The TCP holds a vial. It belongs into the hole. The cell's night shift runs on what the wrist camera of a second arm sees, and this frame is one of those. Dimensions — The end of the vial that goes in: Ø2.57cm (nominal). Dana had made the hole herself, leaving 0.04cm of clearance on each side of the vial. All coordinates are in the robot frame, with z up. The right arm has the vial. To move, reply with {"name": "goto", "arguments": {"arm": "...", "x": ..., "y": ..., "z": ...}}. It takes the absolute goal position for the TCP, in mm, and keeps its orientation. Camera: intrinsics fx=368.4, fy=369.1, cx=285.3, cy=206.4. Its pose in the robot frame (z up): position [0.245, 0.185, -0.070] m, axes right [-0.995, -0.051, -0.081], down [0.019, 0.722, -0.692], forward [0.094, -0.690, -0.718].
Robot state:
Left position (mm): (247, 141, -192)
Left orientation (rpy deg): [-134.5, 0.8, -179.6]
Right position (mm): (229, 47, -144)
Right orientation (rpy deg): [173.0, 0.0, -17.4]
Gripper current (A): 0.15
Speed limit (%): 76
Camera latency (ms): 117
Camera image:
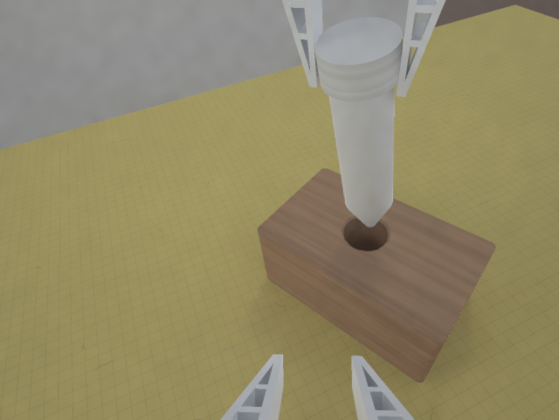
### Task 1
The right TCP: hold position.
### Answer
{"name": "goto", "arguments": {"arm": "right", "x": 229, "y": 47, "z": -144}}
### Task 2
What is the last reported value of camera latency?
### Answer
117 ms
